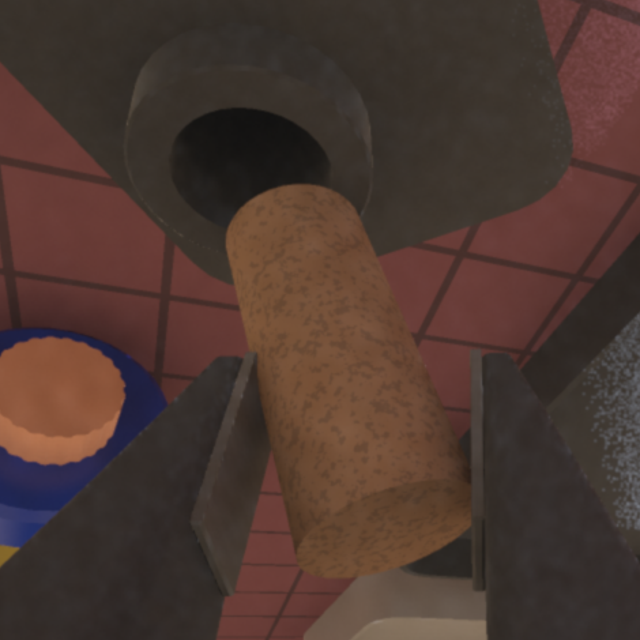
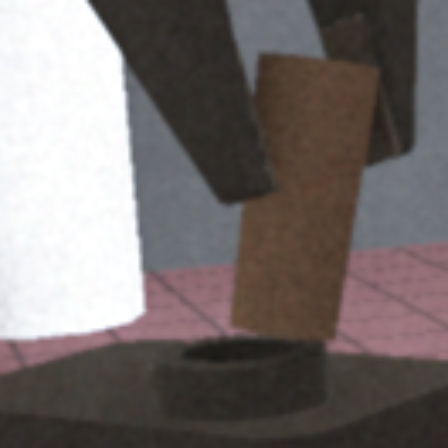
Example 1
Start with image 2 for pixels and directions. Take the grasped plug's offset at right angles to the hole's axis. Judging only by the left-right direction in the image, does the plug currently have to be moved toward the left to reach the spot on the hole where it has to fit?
Yes

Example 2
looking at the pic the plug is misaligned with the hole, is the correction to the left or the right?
to the left

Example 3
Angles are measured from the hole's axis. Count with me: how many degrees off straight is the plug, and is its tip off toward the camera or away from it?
6 degrees, toward the camera.

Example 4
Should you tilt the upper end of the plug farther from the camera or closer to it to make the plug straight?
closer

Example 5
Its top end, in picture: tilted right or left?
right

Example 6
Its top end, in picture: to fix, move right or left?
left

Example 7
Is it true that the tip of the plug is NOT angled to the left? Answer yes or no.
no

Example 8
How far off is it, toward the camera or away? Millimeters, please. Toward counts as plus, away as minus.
+5 mm
